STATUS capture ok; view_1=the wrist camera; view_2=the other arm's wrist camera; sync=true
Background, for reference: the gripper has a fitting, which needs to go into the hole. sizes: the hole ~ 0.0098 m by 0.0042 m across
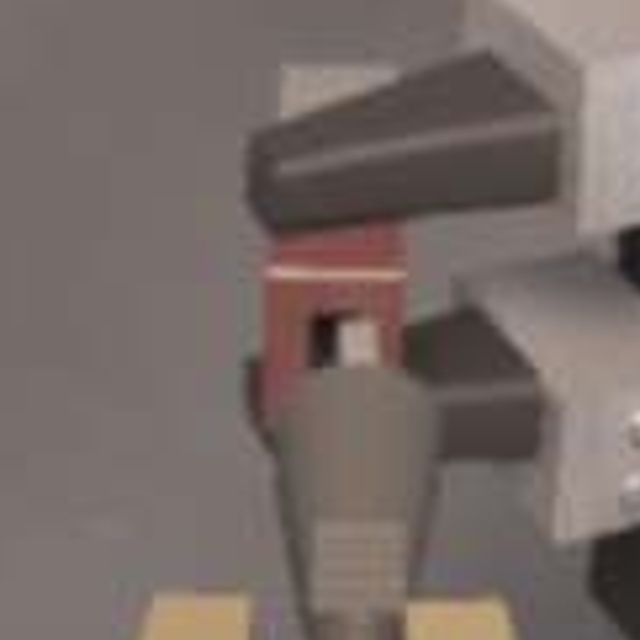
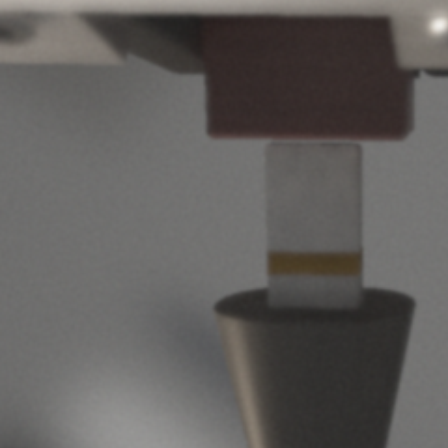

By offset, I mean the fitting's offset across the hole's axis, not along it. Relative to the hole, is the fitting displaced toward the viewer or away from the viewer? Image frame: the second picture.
Toward the viewer

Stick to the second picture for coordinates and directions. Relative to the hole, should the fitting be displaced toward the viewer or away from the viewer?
Away from the viewer

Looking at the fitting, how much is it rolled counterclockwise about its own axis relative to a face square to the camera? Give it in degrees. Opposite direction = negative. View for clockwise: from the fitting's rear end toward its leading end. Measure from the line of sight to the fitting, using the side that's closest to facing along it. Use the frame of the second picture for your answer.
9.8

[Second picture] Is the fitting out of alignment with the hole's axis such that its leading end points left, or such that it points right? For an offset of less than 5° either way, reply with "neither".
neither

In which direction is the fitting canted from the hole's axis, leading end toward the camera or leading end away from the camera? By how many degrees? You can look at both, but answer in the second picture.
0.0°

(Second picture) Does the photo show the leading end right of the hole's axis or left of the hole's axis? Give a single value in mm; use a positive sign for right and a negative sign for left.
0
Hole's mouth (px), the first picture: (333, 357)
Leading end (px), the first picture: (357, 361)
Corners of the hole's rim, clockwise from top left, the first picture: (309, 311), (358, 312), (355, 402), (308, 402)
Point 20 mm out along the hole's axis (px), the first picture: (329, 487)
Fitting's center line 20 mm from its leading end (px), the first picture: (357, 491)
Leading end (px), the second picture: (313, 143)
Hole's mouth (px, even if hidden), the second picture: (318, 136)
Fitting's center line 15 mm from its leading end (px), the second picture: (316, 300)
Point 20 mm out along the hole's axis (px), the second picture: (321, 337)
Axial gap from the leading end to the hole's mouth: 1 mm
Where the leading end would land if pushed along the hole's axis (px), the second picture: (313, 137)
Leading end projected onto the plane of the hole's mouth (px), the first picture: (357, 357)

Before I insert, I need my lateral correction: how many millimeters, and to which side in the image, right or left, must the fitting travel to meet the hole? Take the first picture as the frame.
2 mm, left
